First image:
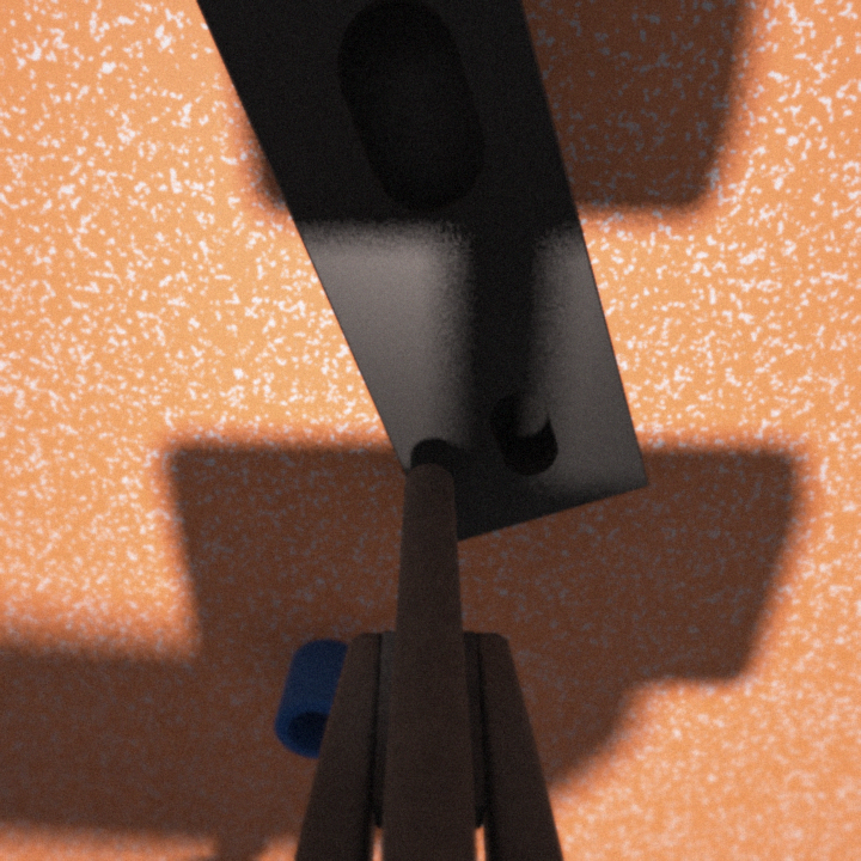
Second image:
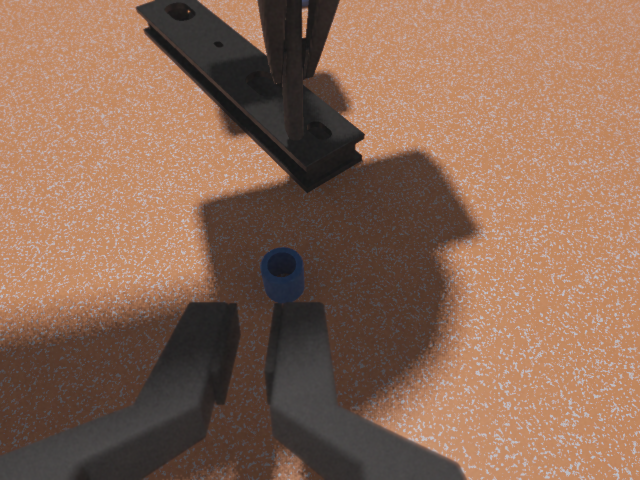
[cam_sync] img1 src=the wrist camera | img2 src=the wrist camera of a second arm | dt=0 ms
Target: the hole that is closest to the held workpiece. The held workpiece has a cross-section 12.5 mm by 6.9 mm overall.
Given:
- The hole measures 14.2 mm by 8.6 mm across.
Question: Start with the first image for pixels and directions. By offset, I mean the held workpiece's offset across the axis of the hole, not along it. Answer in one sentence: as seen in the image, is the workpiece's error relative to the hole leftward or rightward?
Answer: Its error is leftward.
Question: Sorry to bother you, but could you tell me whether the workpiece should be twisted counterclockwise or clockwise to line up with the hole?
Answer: Counterclockwise
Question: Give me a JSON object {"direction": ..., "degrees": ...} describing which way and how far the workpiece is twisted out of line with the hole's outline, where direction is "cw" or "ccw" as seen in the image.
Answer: {"direction": "cw", "degrees": 20}
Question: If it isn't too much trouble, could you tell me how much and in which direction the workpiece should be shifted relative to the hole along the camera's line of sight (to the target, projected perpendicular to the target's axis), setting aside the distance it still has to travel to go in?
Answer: 5 mm toward the camera
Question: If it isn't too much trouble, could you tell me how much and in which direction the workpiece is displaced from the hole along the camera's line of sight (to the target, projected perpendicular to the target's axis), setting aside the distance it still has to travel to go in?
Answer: 5 mm away from the camera
